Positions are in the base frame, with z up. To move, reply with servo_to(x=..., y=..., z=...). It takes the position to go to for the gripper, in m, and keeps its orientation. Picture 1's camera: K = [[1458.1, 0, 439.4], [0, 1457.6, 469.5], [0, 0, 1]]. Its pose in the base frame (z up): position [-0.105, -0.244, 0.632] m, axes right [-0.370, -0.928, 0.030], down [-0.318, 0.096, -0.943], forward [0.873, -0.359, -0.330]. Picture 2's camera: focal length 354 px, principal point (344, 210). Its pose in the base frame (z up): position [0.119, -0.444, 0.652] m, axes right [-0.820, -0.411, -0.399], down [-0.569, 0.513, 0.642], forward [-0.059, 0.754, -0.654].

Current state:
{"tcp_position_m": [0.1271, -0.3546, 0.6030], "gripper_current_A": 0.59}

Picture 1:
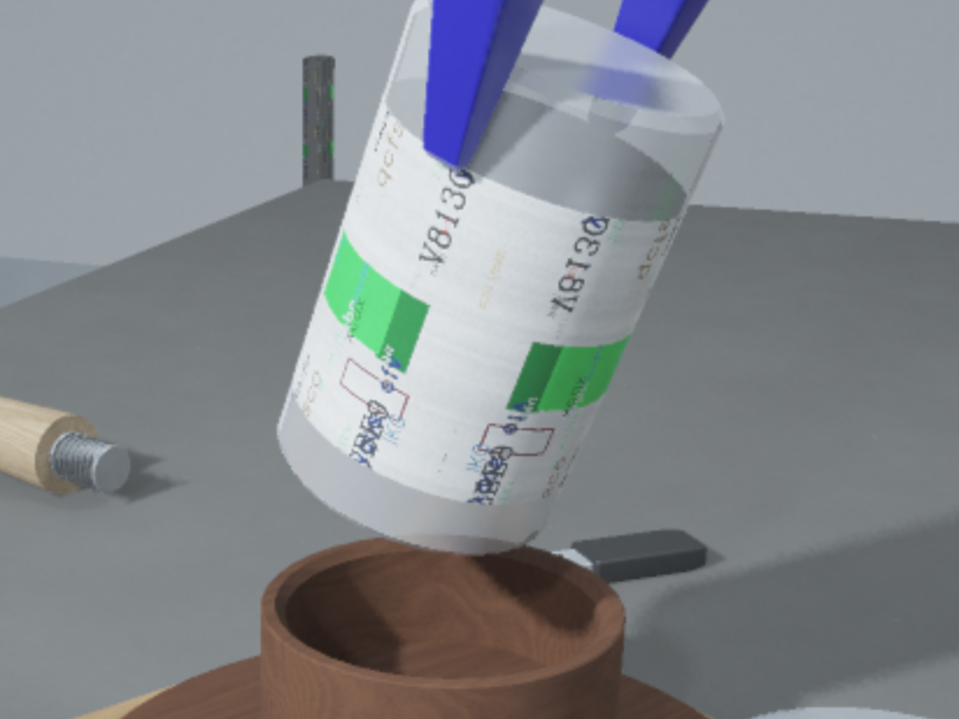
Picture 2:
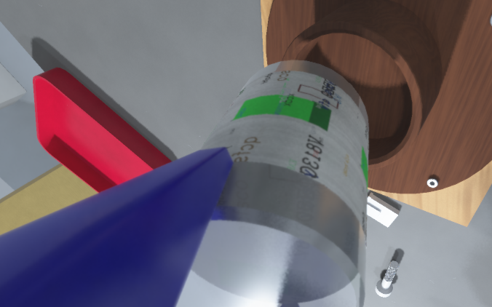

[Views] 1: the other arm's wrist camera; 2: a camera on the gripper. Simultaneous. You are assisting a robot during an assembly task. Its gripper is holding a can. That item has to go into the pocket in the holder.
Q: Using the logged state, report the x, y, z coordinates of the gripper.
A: [0.1271, -0.3546, 0.6030]
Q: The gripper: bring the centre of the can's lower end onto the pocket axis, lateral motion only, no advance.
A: servo_to(x=0.1185, y=-0.3583, z=0.6030)
